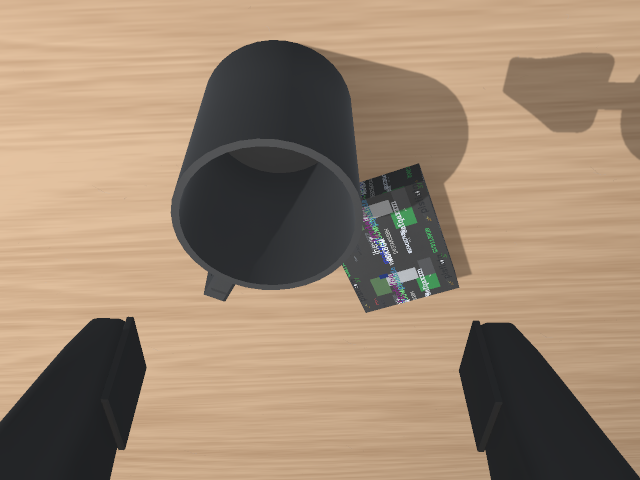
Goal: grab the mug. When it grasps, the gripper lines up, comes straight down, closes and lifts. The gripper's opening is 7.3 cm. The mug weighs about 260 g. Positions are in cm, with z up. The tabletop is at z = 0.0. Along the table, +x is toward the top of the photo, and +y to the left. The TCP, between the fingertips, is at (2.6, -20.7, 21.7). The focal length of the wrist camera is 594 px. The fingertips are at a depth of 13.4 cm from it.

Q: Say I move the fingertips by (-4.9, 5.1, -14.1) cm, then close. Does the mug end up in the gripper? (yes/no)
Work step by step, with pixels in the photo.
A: Open fingertips: (117, 174) and (277, 176)
Their height above the table: 7.6 cm
Way in: clear.
The fingers overlap it by 2.4 cm from their tips.
Width at the pads: 0.7 cm
Once gripped, the pads press on it head-on.
Weight: about 260 g
Center of mass: (269, 161), 3.9 cm horizontally from the middle of where it's gripped
The pads can hold that.
Answer: yes
